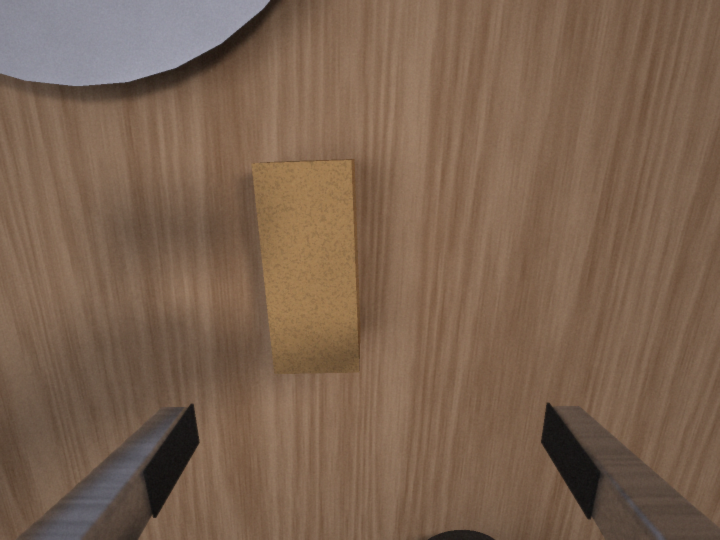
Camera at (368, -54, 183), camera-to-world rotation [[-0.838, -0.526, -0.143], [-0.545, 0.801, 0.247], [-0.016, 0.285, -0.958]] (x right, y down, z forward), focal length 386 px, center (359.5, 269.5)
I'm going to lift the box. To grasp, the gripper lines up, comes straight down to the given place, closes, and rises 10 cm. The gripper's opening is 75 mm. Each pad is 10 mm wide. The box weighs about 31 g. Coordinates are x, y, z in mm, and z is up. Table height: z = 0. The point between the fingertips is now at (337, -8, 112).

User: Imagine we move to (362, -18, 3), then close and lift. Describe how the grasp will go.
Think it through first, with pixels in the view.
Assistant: Open fingertips: (254, 229) and (412, 228)
Their height above the table: 3 mm
Way in: clear.
The fingers overlap it by 37 mm from their tips.
Width at the pads: 36 mm
Once gripped, the pads press on it head-on.
Weight: about 31 g
Center of mass: (315, 262), 12 mm horizontally from the middle of where it's gripped
The pads can hold that.
Answer: It's held firmly, and lifts cleanly.
